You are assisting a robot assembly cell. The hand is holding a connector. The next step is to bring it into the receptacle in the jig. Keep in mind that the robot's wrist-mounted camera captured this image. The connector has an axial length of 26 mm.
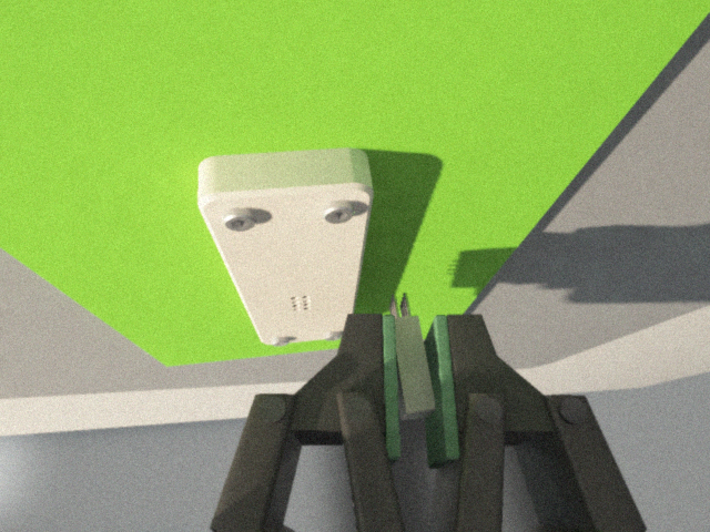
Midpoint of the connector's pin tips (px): (397, 299)
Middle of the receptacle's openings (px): (301, 303)
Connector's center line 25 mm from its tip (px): (416, 410)
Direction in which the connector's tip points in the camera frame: [-0.12, -0.90, 0.41]
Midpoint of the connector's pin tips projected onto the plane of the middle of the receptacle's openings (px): (396, 293)
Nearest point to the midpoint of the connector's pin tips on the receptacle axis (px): (301, 310)
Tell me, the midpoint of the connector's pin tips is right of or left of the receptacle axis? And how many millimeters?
Right, 22.3 mm
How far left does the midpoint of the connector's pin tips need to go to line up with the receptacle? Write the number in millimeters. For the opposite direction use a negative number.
22.3
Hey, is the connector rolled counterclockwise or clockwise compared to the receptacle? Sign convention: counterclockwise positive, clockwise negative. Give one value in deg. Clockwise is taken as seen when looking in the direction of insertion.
2.6
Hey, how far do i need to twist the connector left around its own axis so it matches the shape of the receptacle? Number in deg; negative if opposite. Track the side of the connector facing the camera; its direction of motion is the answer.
-2.6
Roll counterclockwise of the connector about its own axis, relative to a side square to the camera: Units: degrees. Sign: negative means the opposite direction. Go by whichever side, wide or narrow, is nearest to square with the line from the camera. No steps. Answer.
-8.7
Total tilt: 0.3 degrees
